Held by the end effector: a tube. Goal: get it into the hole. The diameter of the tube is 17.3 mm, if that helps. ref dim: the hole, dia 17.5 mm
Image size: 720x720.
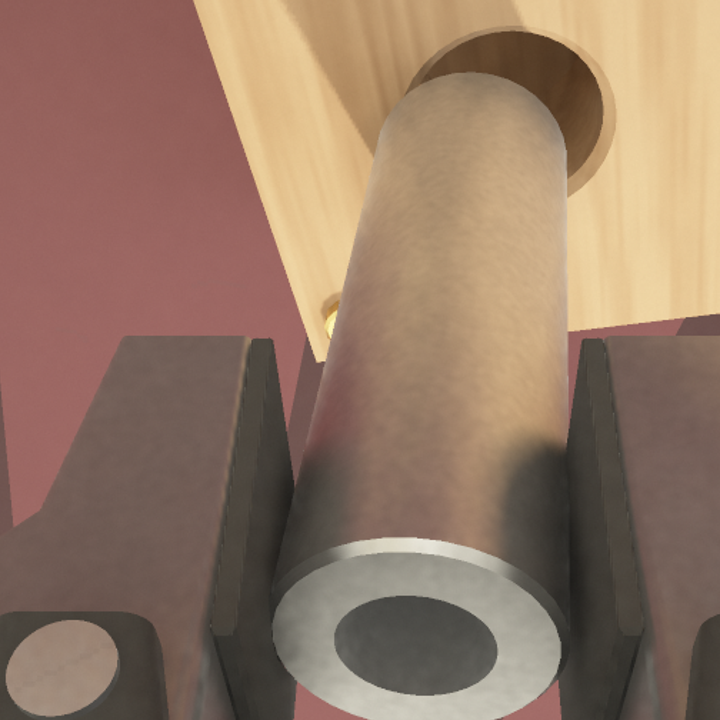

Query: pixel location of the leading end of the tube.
(470, 164)
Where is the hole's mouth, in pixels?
(507, 128)
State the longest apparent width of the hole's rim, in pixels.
194 px
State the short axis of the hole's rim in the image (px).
168 px
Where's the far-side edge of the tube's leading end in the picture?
(476, 245)
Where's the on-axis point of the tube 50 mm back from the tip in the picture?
(421, 592)
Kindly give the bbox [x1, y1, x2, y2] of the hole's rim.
[410, 37, 604, 207]
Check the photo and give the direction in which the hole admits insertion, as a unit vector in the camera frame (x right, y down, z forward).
[0.00, -0.77, 0.64]
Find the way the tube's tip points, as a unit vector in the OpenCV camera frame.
[0.08, -0.70, 0.71]
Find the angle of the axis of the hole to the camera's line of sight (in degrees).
33°
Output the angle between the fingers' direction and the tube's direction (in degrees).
8°
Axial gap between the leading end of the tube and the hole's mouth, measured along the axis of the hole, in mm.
2.5 mm
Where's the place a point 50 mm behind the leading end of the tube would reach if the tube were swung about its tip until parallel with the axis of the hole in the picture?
(490, 643)
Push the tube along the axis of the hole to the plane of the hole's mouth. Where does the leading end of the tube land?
(470, 148)
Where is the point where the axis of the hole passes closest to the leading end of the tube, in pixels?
(508, 144)
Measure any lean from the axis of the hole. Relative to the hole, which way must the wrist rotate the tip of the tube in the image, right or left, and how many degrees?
Left, 4 degrees
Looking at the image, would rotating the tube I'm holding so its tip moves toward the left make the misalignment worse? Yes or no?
No
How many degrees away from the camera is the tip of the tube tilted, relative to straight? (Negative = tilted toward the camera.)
6°
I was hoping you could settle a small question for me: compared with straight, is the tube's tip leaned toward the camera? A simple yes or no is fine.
No
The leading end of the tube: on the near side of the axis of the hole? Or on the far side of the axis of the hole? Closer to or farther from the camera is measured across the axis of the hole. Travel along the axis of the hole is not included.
Far side
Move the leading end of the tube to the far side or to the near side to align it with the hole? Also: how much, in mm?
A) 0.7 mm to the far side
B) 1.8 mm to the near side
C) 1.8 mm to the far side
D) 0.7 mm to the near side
B
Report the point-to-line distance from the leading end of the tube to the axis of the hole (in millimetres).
3.9 mm
